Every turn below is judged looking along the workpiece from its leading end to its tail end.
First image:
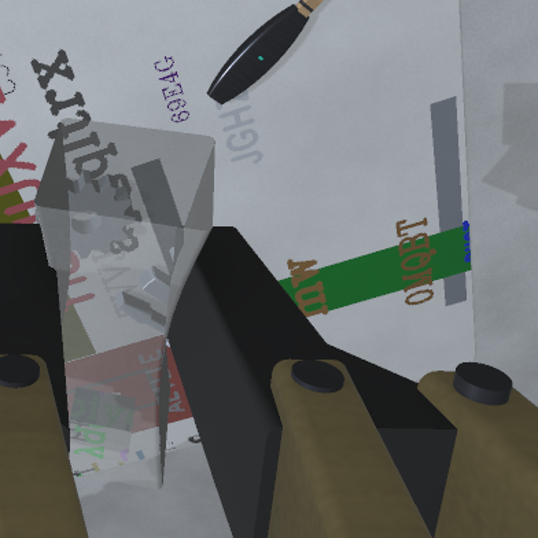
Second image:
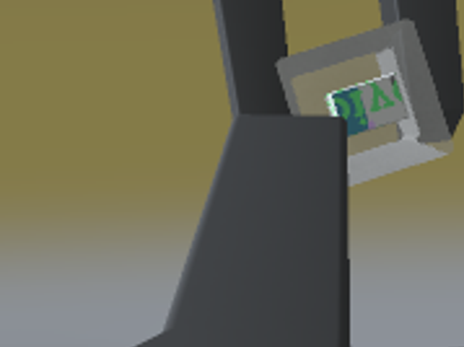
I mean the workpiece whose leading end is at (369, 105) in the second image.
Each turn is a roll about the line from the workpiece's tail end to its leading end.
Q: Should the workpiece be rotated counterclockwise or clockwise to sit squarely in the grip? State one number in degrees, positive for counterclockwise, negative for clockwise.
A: -12
